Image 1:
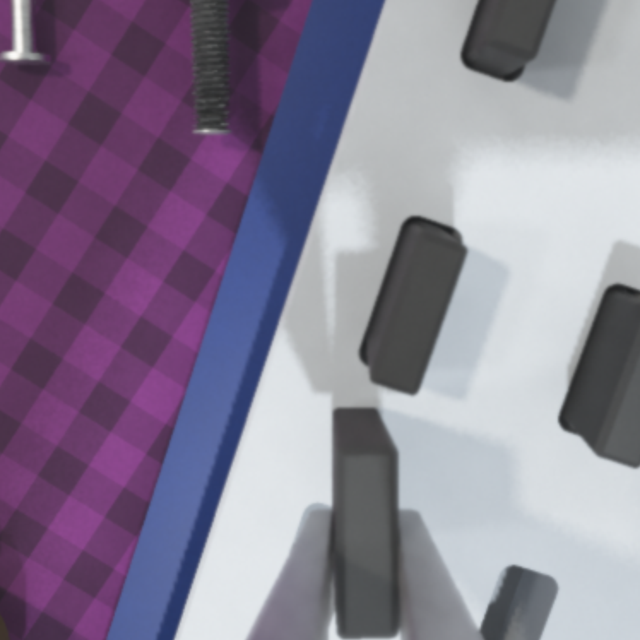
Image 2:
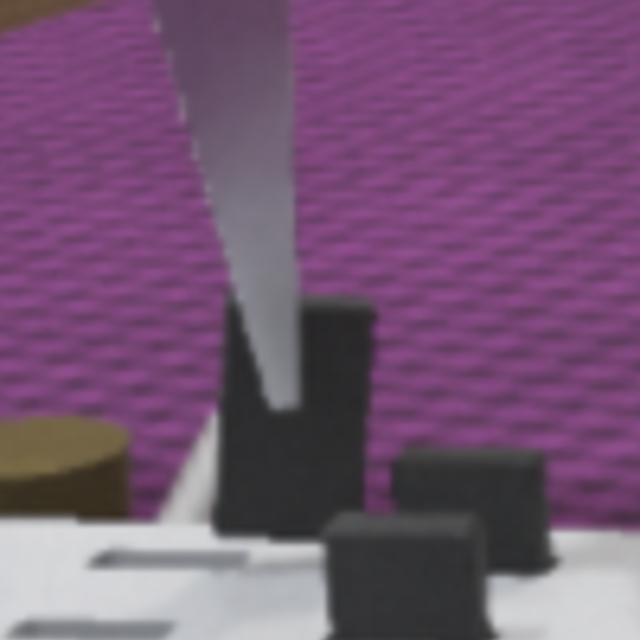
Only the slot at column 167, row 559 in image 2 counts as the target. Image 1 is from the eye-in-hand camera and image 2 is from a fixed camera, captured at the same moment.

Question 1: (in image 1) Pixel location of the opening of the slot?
(313, 579)
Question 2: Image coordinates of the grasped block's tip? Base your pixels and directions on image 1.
(355, 478)
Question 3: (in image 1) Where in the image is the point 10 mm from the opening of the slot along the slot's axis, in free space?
(310, 614)
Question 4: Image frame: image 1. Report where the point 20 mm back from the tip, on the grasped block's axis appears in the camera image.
(362, 514)
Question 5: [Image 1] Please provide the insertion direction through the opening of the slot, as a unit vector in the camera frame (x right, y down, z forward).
[-0.02, -0.12, 0.99]
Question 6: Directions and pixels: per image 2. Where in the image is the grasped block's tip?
(285, 537)
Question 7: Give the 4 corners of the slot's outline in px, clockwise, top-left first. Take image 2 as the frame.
(78, 568), (101, 548), (256, 551), (235, 571)
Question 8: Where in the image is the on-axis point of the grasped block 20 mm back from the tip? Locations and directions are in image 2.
(294, 389)
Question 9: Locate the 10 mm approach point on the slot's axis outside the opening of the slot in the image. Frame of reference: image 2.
(161, 486)
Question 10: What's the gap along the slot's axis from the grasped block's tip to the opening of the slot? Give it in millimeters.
4 mm
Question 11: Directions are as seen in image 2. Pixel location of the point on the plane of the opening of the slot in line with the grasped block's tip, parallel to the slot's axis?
(288, 563)
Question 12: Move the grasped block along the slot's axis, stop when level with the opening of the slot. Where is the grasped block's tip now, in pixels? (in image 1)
(355, 470)
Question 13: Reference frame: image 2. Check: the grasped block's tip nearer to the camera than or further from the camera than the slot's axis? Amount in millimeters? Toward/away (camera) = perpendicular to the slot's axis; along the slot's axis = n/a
6 mm nearer
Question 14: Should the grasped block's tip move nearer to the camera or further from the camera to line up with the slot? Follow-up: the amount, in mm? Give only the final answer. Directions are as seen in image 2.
6 mm further
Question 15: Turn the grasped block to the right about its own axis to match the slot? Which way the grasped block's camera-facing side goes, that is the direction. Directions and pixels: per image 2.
no
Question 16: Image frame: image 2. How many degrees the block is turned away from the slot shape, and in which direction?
19° counterclockwise
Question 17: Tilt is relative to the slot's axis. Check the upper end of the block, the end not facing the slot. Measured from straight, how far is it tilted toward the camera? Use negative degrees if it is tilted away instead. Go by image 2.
2°
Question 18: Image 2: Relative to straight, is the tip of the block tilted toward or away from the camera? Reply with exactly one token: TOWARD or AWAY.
AWAY
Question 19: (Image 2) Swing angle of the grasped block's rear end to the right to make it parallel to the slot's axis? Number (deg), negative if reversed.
-8
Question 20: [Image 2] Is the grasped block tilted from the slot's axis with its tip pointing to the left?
yes
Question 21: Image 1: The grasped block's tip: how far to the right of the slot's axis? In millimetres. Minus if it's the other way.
5
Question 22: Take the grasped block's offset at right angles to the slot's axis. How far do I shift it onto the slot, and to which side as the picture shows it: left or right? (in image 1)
5 mm to the left
